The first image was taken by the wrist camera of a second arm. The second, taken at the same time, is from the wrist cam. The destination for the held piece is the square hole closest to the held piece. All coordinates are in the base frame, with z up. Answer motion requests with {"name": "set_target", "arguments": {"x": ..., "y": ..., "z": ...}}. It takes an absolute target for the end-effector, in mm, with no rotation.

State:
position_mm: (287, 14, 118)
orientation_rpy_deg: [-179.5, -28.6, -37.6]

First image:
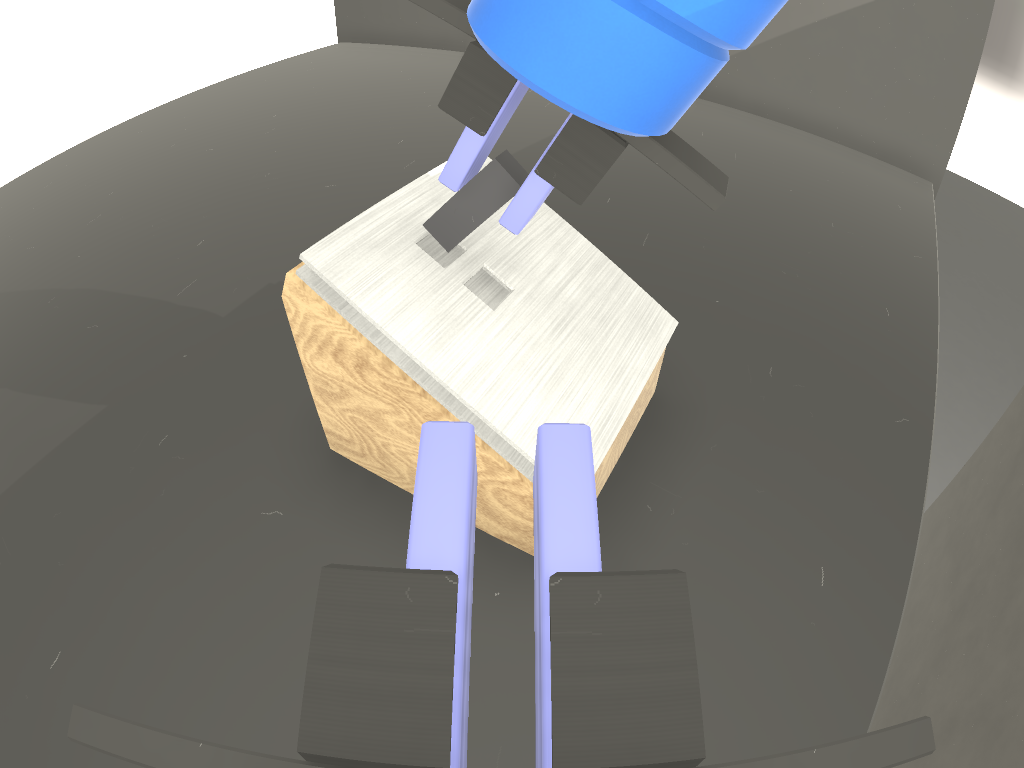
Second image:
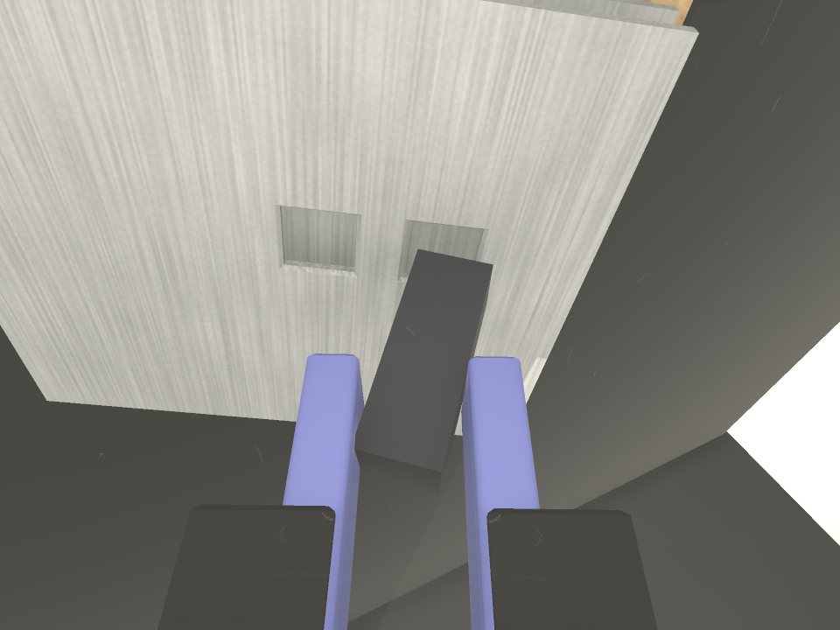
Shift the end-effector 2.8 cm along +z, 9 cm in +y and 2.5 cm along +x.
{"name": "set_target", "arguments": {"x": 312, "y": 104, "z": 146}}
